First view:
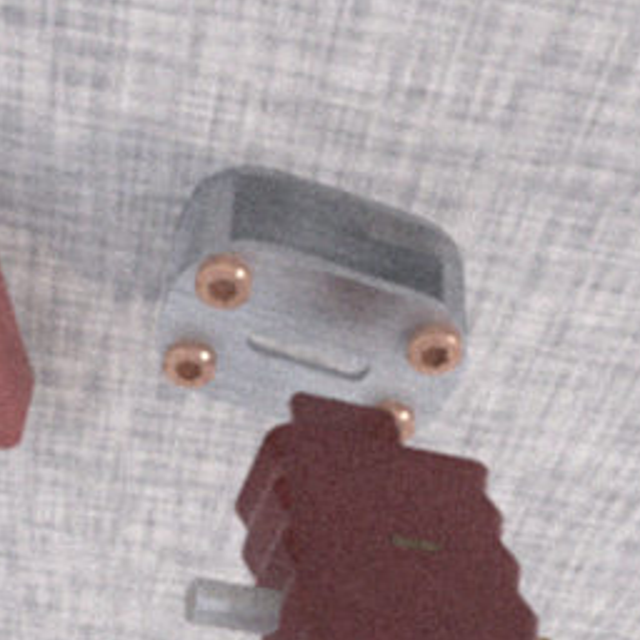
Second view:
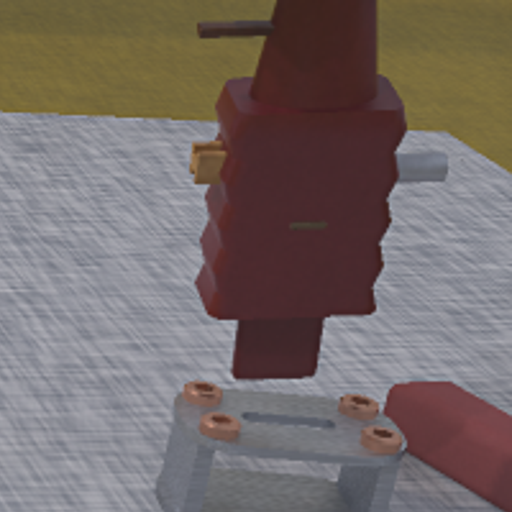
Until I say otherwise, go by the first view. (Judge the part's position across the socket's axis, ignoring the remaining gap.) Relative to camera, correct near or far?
Near
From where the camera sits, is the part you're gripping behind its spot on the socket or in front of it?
Behind
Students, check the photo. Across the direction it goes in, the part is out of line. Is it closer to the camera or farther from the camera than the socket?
Farther
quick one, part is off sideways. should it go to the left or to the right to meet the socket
to the left
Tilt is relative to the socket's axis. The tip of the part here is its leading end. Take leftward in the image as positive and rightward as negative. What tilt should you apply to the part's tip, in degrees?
-9.8°
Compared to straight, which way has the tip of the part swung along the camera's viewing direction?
Away from the camera
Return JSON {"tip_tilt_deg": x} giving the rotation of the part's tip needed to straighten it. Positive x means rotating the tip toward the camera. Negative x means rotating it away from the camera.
{"tip_tilt_deg": 4.9}
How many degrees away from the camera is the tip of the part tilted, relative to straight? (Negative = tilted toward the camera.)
4.9°
